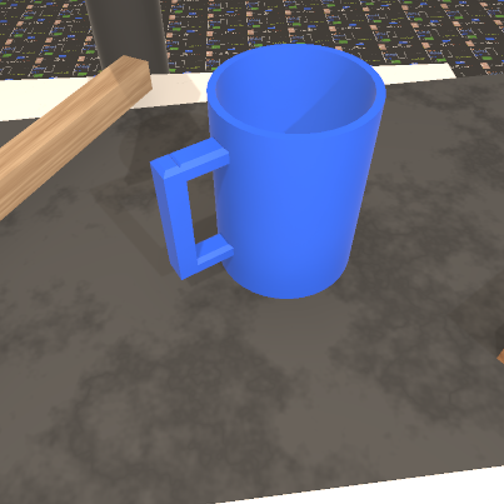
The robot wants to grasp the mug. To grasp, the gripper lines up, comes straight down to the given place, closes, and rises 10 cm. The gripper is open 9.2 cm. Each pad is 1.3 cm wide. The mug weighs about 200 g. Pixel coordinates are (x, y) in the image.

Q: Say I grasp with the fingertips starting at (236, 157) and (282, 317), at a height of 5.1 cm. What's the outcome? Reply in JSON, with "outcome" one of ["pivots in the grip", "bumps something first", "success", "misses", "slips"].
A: {"outcome": "bumps something first"}
